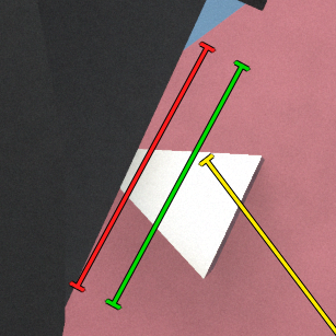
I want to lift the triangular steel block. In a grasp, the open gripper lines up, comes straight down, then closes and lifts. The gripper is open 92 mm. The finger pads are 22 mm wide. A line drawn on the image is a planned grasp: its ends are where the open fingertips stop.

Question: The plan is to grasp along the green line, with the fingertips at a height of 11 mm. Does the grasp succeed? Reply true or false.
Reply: true
